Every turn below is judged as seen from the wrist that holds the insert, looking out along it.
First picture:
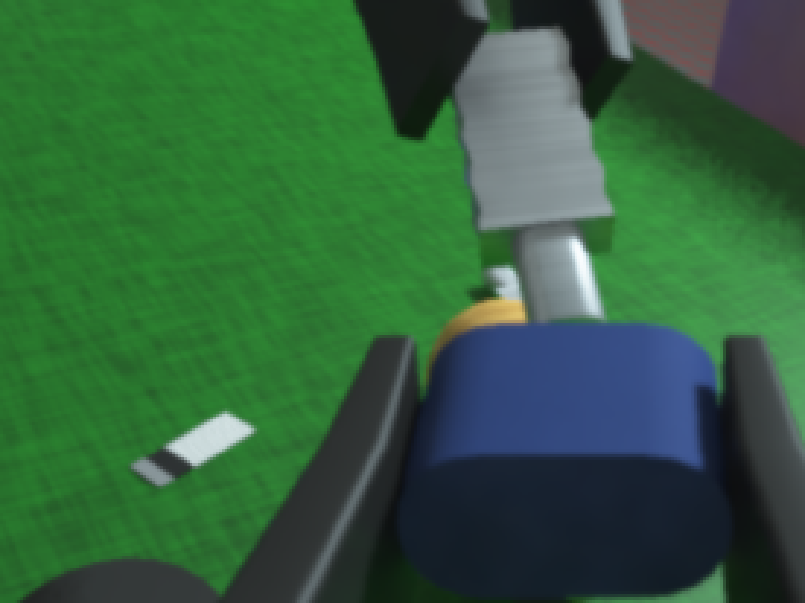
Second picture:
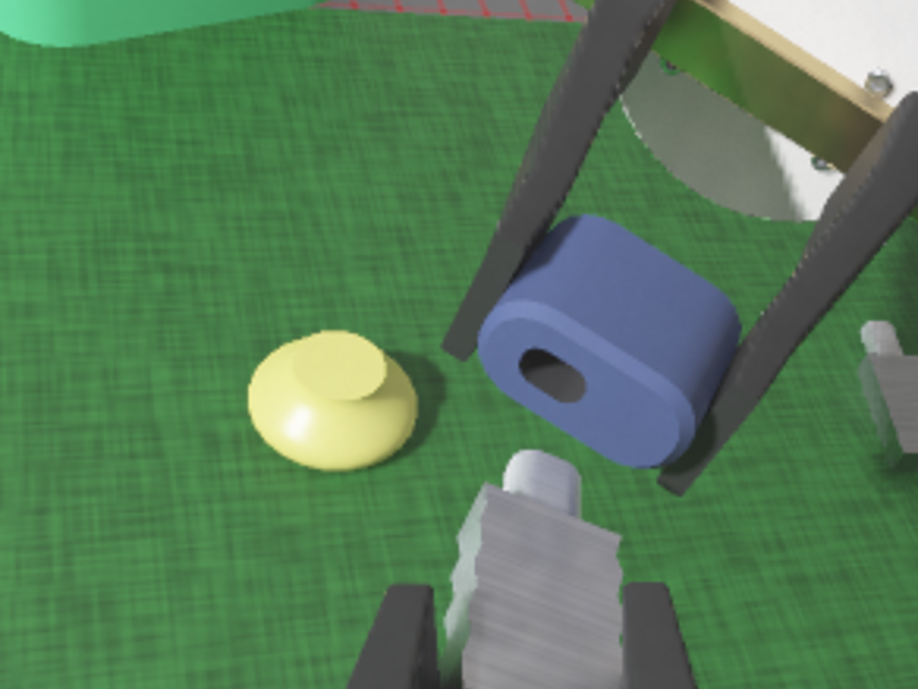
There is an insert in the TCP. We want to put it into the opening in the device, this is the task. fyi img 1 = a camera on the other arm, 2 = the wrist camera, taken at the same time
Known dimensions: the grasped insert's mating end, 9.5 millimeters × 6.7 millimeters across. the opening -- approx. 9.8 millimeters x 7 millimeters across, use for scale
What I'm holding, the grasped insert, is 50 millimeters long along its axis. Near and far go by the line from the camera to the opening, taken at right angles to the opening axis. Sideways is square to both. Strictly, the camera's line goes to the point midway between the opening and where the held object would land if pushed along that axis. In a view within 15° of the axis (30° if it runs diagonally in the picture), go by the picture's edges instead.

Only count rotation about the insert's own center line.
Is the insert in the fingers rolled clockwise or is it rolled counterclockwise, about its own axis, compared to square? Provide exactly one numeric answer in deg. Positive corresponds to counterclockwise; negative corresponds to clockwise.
-25
